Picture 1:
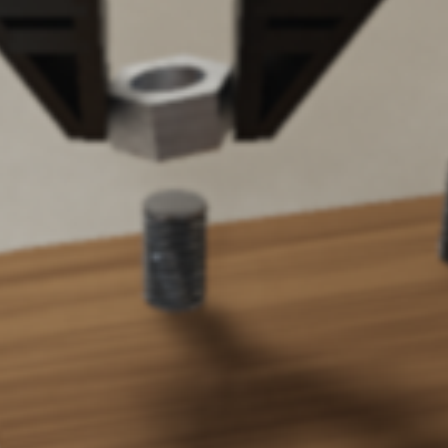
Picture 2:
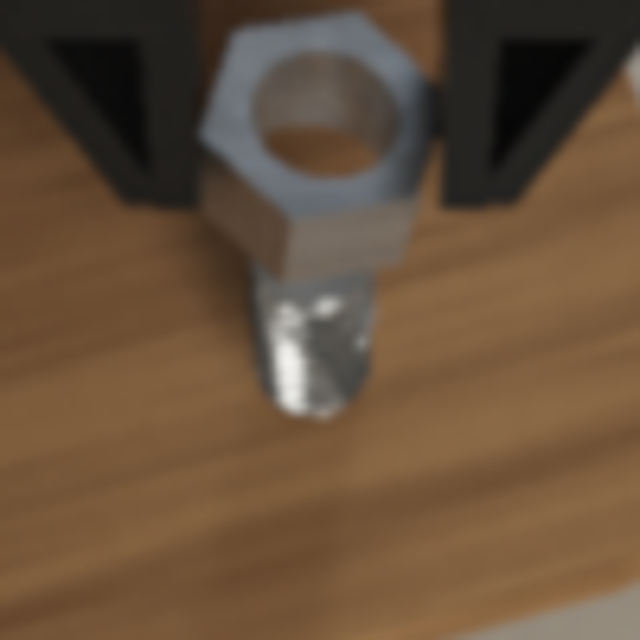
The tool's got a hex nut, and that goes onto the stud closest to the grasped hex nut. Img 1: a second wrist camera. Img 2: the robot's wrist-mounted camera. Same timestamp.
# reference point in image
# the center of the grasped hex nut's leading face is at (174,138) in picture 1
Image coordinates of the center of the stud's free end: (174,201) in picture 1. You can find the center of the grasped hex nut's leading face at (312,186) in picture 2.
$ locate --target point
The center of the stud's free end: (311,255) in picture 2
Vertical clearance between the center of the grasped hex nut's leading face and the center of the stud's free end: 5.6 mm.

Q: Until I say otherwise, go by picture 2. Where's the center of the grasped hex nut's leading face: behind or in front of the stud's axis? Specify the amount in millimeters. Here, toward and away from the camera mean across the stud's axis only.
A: in front, 0.2 mm
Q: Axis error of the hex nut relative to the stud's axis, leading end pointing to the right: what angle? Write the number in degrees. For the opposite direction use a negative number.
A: -6
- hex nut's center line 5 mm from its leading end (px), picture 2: (325,116)
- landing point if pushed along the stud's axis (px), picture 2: (313,259)
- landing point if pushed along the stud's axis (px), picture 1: (174,200)
